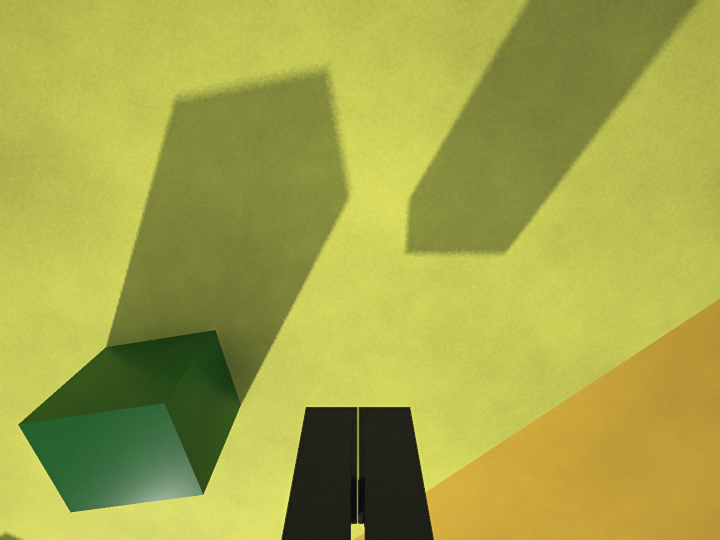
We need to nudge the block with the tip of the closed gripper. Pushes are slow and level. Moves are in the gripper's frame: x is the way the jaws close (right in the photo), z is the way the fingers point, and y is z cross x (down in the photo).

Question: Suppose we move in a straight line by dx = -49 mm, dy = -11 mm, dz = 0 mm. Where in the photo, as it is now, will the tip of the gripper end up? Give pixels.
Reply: (177, 395)

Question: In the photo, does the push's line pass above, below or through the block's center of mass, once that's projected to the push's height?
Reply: Above it

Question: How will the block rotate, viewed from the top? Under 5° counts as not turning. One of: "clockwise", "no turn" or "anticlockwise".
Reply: anticlockwise

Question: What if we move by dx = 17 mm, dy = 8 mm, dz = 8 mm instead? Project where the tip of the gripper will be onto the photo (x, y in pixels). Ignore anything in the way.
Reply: (411, 430)

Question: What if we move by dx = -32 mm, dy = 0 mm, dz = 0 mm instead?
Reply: (245, 427)

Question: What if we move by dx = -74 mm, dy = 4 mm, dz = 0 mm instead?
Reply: (98, 438)
